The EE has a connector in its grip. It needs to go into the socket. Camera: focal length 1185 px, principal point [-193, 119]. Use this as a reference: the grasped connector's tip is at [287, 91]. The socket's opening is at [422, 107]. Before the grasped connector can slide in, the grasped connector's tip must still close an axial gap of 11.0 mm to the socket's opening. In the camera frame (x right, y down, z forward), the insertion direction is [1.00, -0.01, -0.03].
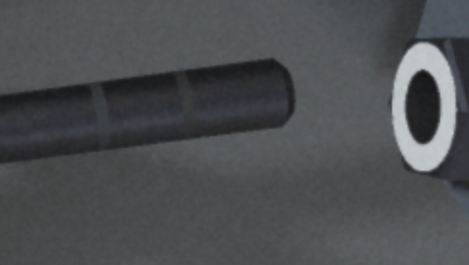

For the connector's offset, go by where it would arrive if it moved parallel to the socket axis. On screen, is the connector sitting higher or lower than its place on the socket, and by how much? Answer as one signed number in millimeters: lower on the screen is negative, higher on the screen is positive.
+1.5 mm

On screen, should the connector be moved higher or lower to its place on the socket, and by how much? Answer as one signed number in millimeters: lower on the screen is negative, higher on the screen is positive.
-1.5 mm

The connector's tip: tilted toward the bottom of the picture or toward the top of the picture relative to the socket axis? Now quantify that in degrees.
7° up

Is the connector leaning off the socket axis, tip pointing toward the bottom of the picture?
no

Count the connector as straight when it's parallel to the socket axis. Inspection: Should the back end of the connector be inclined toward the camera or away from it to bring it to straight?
The back end should be inclined 4° toward the camera.

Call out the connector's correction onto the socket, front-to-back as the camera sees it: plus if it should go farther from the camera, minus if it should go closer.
-2.3 mm

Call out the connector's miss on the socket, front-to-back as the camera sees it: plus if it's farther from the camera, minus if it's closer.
+2.3 mm
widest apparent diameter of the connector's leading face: 49 px
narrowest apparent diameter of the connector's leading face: 15 px
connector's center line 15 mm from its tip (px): [119, 113]
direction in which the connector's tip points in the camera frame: [0.99, -0.13, -0.10]
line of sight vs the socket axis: 64°
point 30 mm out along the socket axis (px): [80, 110]
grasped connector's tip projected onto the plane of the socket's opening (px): [410, 90]
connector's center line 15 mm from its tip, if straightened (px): [120, 92]
